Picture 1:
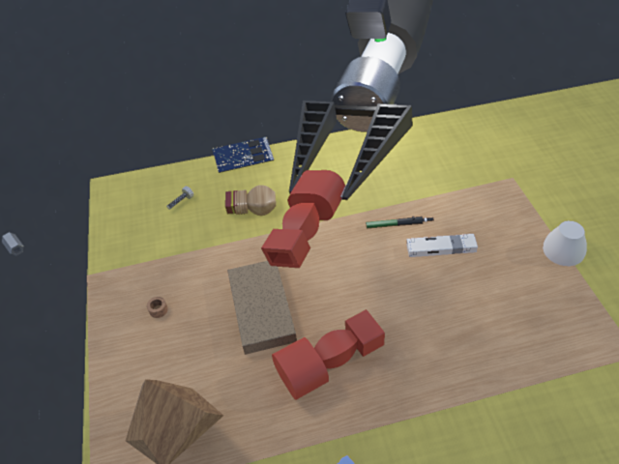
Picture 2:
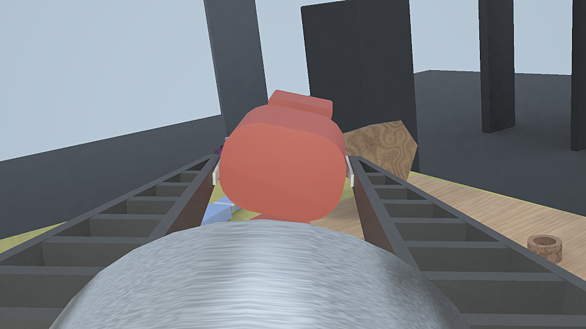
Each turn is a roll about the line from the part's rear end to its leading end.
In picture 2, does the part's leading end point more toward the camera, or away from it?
Away
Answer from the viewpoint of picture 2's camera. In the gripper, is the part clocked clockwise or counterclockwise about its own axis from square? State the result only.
Clockwise
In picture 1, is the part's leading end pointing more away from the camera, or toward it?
Toward
